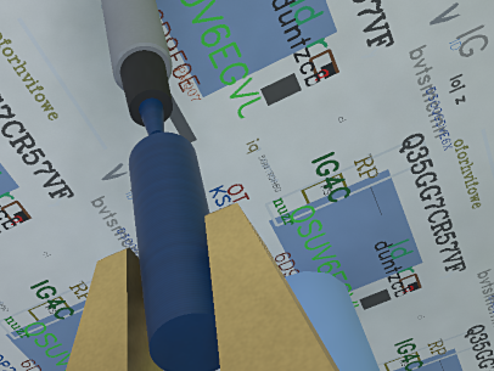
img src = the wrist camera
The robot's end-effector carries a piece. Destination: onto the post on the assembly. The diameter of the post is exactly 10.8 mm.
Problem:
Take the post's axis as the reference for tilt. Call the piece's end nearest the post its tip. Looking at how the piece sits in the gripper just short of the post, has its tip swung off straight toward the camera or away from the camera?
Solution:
Its tip has swung 4° away from the camera.
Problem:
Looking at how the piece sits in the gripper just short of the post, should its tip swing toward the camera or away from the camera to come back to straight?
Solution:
Its tip should swing 4° toward the camera.
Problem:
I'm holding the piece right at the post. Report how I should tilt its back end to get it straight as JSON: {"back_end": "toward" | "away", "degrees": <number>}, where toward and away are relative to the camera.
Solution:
{"back_end": "away", "degrees": 4}
